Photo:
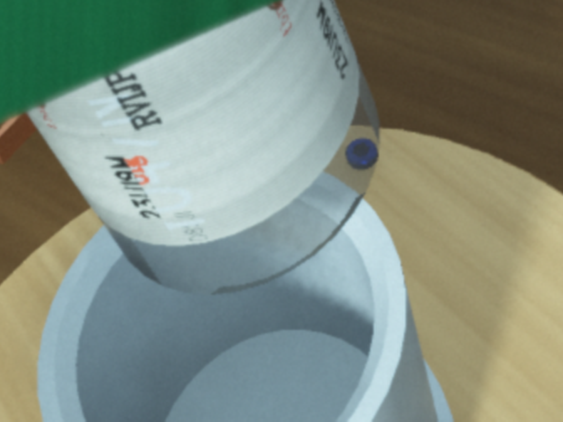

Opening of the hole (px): (220, 312)
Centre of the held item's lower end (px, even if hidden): (247, 163)
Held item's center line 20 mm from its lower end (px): (190, 57)
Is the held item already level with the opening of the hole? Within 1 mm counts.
No
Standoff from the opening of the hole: 10.0 mm
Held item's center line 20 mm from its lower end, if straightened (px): (208, 48)
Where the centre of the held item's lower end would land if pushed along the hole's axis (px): (264, 215)
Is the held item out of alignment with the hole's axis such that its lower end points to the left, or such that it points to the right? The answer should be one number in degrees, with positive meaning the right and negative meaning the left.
7
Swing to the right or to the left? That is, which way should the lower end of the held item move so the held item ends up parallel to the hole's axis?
Left
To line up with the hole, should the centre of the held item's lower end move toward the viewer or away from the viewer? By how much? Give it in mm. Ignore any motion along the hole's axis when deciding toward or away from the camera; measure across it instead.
Toward, 10.0 mm
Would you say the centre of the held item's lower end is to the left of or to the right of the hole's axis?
Right
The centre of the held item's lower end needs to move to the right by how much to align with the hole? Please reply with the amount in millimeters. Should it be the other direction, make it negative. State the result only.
-9.1
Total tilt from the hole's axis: 7°
